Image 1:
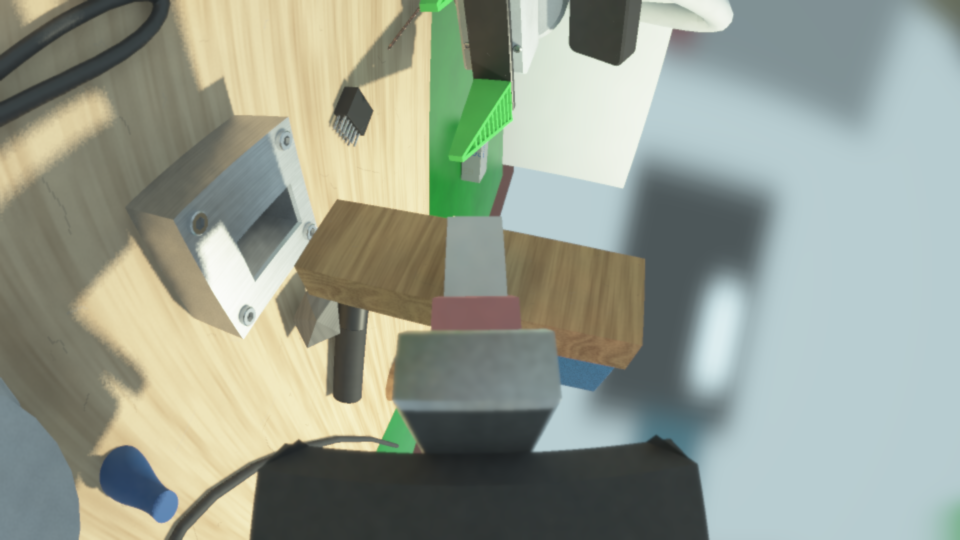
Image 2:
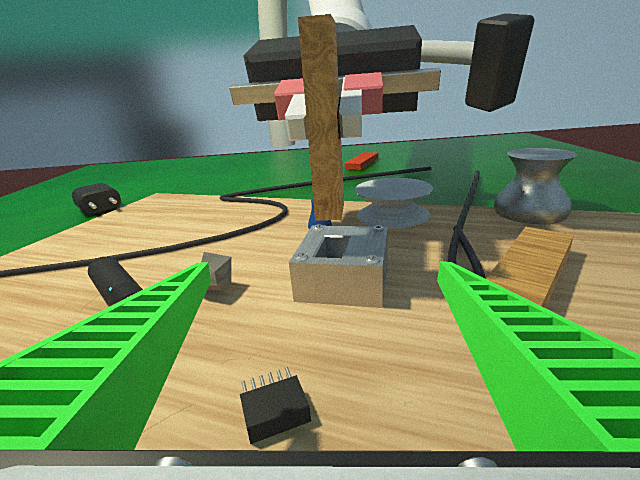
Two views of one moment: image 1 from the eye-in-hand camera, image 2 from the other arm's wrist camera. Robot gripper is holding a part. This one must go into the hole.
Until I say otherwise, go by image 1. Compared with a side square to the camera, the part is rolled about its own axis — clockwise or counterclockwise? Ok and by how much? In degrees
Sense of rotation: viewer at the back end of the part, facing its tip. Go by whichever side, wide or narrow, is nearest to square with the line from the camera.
clockwise, 35 deg
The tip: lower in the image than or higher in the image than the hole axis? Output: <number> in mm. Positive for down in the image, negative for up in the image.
0.9
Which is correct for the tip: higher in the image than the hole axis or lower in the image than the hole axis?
lower
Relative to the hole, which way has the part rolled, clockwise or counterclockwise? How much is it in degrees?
counterclockwise, 6 deg
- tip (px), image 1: (322, 245)
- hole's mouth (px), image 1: (272, 231)
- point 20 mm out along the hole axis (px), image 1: (323, 243)
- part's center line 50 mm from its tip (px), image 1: (488, 282)
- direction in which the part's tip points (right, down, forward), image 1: [-0.97, -0.20, 0.15]
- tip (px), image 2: (330, 211)
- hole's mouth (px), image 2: (332, 245)
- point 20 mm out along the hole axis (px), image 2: (330, 212)
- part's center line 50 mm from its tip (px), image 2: (324, 114)
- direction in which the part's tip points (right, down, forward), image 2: [0.07, 0.91, 0.41]
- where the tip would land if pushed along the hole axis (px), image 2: (332, 245)
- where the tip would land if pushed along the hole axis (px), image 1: (270, 234)
